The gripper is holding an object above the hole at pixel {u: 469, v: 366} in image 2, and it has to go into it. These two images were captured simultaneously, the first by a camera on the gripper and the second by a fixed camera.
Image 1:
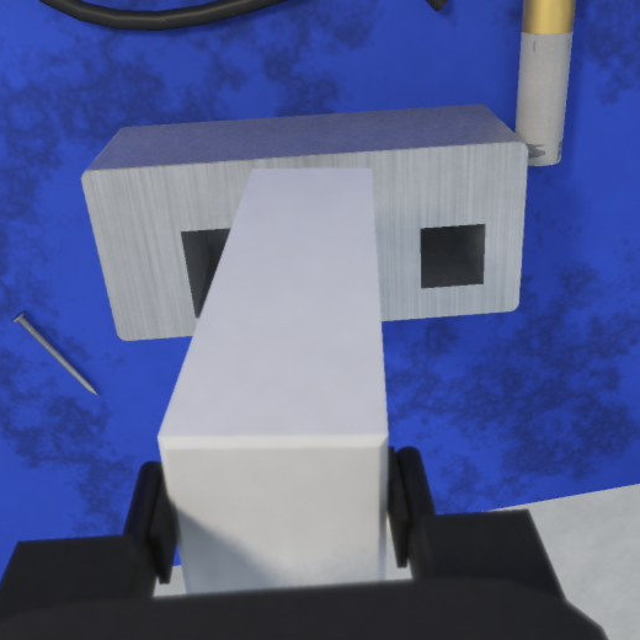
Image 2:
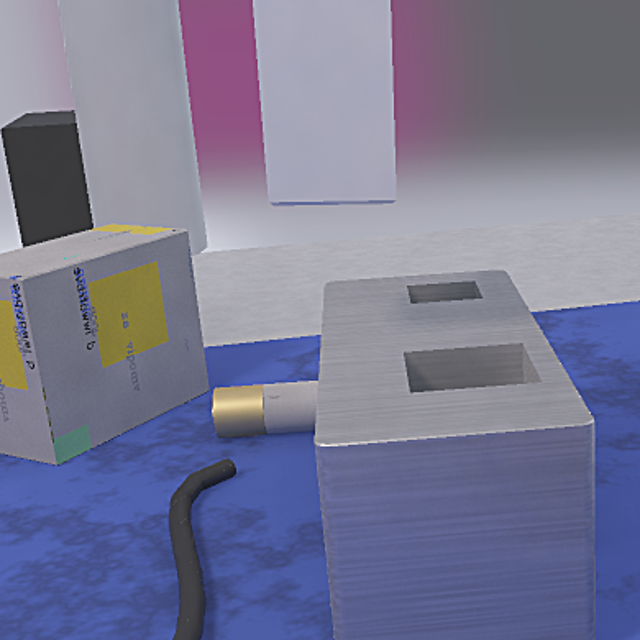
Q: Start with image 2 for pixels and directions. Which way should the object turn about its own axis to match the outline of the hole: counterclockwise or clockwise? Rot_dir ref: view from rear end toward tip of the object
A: counterclockwise
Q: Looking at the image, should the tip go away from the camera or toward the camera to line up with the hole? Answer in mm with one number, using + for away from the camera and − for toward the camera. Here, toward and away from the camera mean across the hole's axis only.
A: -27.5
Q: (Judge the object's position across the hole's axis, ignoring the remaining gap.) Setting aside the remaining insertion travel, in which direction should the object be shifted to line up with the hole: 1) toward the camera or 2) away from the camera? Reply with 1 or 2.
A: 1
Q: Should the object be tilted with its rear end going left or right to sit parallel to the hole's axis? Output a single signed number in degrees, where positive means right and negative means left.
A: -2
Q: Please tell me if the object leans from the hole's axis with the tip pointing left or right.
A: left
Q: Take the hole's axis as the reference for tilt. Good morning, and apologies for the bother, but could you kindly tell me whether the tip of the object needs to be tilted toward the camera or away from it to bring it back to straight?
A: Toward
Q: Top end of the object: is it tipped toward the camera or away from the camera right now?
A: toward
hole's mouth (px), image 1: (235, 272)
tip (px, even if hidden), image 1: (314, 222)
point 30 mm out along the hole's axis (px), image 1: (228, 310)
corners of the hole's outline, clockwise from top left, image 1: (180, 231), (277, 224), (286, 311), (195, 318)
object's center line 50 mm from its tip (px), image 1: (304, 306)
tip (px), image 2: (335, 191)
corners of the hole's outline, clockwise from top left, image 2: (403, 352), (522, 343), (542, 382), (410, 392)
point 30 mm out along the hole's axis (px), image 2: (463, 250)
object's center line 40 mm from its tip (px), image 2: (327, 30)
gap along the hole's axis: 41.5 mm
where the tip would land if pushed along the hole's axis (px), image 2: (349, 342)
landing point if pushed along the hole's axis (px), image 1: (311, 179)
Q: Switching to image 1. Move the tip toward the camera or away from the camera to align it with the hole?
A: away
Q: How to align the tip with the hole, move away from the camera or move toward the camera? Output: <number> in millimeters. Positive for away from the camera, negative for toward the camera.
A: +34.7
